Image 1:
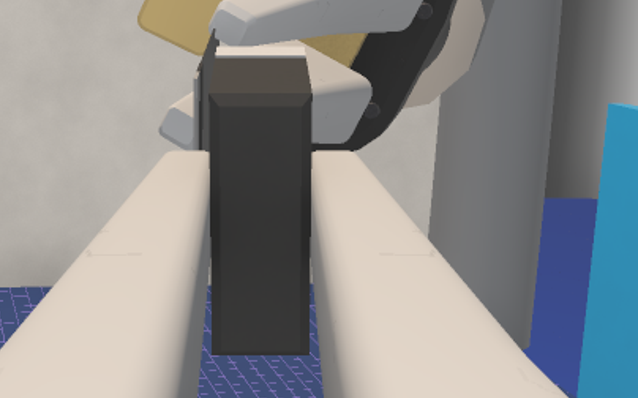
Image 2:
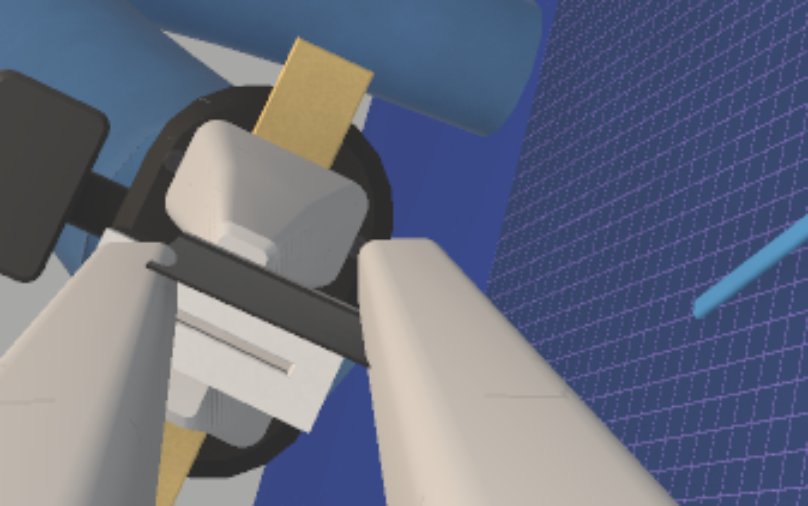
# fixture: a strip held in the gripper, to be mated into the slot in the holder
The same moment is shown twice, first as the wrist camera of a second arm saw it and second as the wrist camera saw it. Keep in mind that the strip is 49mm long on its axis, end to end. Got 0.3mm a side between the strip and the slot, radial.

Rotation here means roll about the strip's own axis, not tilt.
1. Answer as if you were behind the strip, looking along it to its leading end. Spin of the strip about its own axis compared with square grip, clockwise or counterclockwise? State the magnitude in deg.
Clockwise, 25 degrees
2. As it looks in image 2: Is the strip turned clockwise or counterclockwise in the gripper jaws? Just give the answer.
Clockwise
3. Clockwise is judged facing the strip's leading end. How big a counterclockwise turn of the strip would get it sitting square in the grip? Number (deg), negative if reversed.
-25
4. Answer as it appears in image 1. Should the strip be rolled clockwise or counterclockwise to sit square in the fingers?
Clockwise
